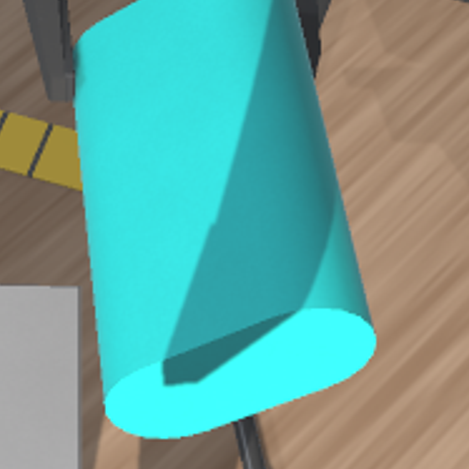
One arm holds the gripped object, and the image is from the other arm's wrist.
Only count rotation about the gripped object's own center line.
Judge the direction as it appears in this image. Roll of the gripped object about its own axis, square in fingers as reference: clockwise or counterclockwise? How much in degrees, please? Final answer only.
counterclockwise, 31.7 deg
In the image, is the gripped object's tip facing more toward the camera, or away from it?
toward
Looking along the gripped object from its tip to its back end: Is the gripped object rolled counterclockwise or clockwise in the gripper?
counterclockwise
